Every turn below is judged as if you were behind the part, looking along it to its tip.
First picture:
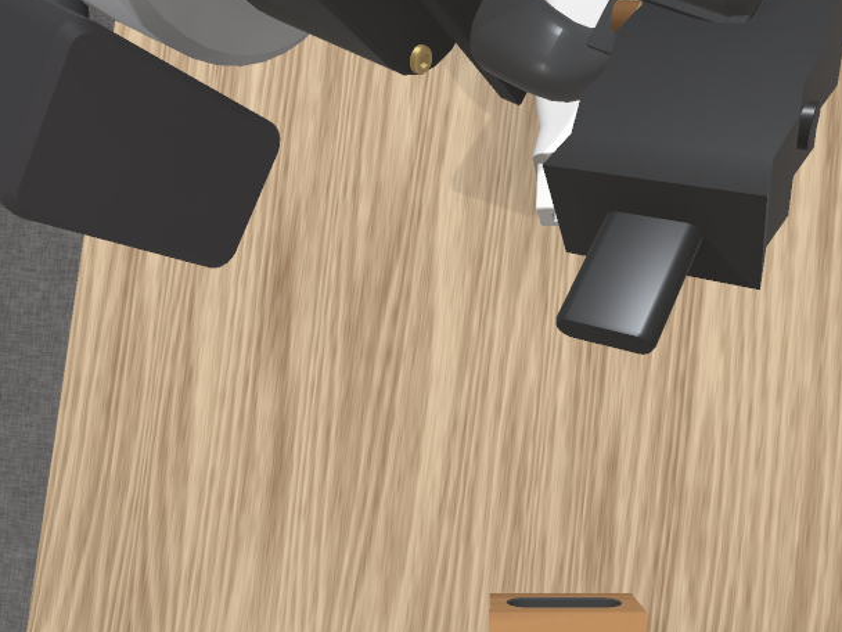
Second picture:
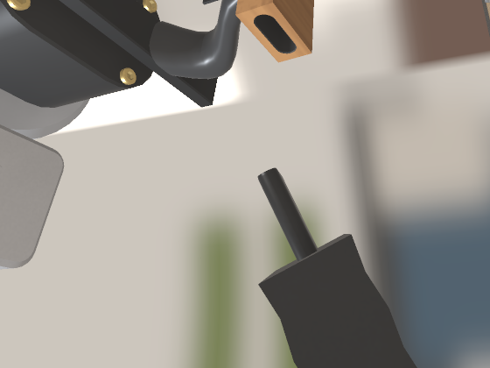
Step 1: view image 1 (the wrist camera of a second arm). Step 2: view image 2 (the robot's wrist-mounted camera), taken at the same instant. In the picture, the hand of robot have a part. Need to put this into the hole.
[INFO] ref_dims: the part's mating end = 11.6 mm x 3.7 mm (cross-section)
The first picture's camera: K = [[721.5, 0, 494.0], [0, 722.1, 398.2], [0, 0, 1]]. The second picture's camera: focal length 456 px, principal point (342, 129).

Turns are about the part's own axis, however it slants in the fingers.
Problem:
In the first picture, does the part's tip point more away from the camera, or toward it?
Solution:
toward
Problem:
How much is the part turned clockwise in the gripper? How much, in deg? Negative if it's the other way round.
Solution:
4
